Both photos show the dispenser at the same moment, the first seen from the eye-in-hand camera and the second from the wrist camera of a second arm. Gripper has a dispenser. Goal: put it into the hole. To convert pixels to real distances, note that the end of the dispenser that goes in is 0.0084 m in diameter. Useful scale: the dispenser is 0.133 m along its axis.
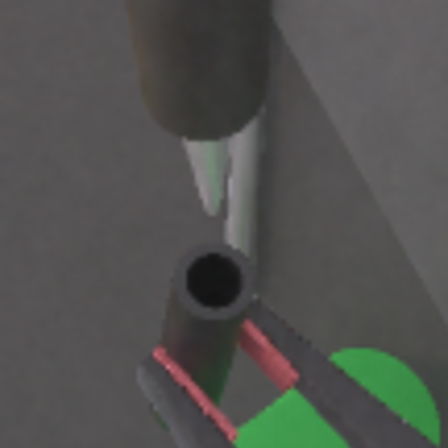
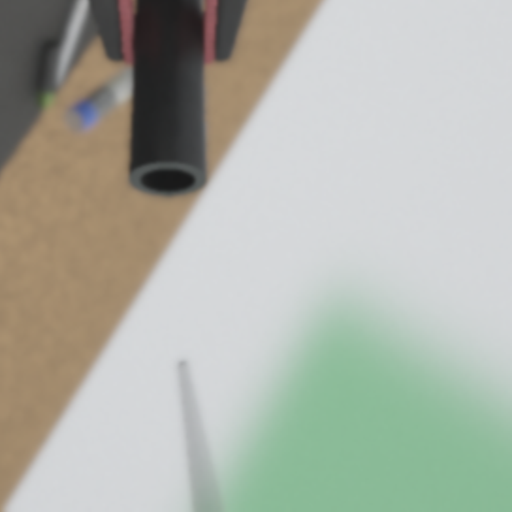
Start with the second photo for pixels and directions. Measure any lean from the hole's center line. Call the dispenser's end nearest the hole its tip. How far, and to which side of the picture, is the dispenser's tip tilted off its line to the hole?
10° to the left
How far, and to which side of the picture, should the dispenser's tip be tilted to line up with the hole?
10° to the right
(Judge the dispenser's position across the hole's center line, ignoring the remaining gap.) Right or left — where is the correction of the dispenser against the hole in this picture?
Left
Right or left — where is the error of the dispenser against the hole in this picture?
Right
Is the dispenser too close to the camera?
No.
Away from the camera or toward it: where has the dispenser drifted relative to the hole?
Away from it
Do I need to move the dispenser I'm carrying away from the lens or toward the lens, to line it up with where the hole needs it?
I need to move it toward the lens.
